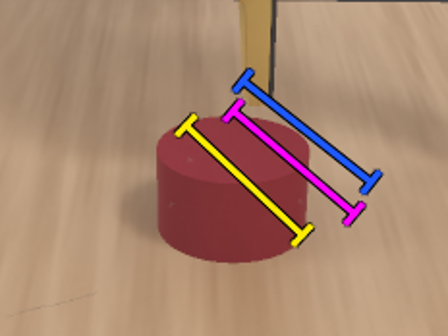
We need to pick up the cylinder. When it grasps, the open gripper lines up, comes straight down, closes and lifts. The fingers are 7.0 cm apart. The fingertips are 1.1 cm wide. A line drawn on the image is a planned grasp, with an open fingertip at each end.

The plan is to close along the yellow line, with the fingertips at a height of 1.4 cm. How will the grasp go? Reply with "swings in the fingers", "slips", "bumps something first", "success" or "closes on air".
success
